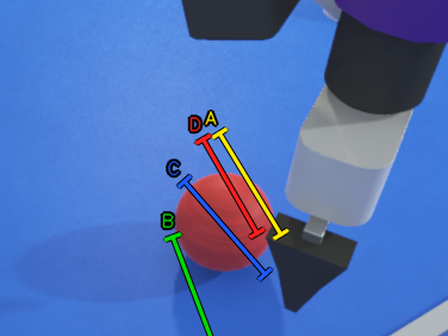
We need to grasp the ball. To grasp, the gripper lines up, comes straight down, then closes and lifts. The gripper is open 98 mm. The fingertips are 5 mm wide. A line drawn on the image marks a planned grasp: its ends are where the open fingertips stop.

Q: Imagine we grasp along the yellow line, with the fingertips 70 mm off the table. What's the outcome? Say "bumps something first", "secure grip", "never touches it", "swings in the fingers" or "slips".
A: never touches it
